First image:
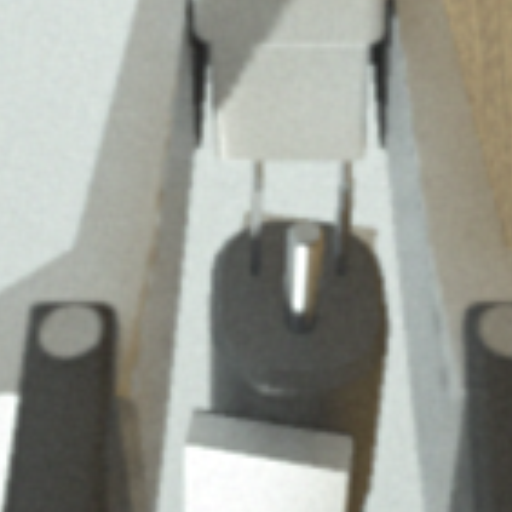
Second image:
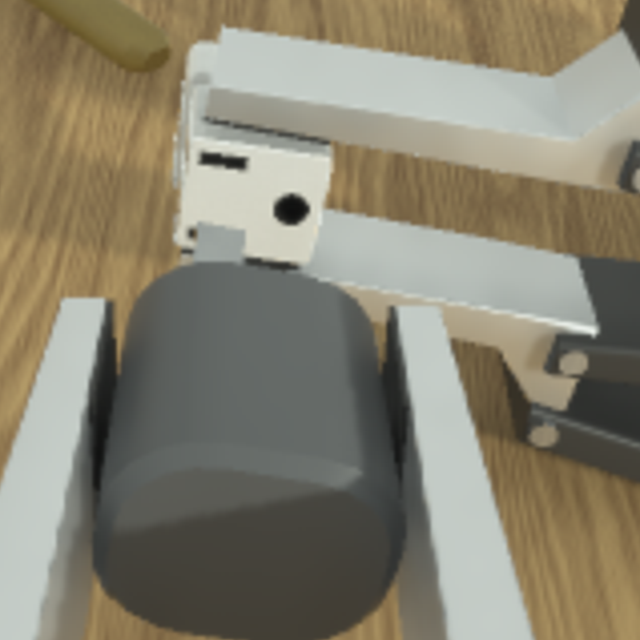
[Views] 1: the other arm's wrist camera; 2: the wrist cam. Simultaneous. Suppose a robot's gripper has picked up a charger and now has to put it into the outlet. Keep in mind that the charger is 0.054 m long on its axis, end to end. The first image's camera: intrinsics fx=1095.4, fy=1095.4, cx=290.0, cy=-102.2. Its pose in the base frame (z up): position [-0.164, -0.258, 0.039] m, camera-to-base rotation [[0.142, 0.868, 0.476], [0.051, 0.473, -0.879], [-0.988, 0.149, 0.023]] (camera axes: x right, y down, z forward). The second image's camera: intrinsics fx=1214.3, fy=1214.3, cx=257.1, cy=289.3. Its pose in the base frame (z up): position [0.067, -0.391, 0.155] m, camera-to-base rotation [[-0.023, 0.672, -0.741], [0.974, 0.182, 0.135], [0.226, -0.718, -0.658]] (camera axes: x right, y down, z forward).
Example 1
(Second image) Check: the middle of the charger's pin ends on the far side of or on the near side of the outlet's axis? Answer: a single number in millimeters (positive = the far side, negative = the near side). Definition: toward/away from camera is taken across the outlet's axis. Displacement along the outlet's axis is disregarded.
1.9

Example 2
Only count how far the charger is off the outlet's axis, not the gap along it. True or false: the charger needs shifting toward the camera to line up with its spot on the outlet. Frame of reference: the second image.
True

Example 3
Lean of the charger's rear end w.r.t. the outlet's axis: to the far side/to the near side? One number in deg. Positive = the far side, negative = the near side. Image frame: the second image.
-2

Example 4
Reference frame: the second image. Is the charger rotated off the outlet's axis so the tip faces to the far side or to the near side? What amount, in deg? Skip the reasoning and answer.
2° to the far side

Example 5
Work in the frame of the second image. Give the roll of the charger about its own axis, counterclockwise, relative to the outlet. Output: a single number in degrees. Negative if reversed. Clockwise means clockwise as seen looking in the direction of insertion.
-2

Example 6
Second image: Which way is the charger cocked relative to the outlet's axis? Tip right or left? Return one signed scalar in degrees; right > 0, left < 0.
0

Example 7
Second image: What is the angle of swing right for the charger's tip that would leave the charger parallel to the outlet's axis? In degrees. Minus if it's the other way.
0

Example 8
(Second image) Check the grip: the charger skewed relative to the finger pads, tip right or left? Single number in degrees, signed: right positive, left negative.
-1
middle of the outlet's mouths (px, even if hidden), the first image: [290, 107]
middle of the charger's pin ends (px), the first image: [304, 199]
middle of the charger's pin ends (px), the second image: [248, 275]
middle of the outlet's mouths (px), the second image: [251, 204]
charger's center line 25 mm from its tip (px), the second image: [248, 385]
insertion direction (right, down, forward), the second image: [0.00, -0.56, 0.83]
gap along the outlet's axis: 16.1 mm
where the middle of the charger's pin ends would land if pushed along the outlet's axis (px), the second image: [249, 215]
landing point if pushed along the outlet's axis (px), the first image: [305, 107]

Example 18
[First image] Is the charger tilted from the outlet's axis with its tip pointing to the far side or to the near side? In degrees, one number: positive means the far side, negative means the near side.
0
